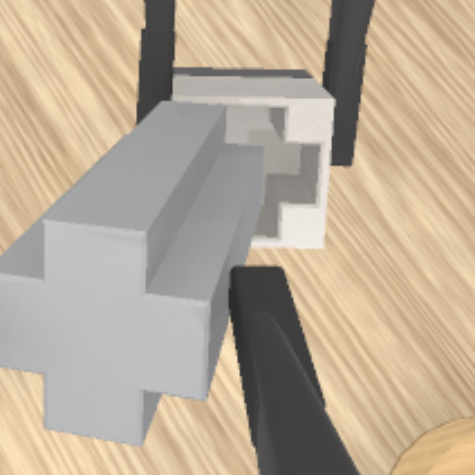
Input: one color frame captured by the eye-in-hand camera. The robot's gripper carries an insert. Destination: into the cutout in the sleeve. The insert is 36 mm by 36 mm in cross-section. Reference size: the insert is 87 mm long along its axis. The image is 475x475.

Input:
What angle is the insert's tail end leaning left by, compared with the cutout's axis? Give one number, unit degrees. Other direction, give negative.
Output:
13
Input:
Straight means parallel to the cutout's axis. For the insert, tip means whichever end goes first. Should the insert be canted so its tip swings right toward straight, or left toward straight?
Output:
Left
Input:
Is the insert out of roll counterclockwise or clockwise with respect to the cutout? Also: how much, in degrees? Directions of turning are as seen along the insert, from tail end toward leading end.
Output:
0 degrees
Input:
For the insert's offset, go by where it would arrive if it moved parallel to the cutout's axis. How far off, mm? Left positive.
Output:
14 mm
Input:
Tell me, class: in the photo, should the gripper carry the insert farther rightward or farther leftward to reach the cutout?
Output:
It should carry it farther rightward.
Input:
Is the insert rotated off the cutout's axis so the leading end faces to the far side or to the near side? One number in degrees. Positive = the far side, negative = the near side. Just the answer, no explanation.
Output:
4
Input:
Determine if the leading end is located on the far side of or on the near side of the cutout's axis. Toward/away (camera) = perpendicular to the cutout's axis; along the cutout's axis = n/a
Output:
Near side
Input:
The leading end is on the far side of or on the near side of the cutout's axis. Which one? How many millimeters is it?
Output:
7 mm to the near side
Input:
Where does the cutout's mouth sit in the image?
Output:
[250, 173]
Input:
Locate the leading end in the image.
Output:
[192, 170]
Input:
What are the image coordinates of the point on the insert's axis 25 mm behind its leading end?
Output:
[172, 202]
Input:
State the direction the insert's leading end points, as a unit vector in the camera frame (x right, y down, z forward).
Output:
[0.25, -0.21, 0.95]
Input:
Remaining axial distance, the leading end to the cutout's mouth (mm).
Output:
6 mm
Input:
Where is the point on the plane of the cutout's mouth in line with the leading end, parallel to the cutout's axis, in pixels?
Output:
[191, 163]
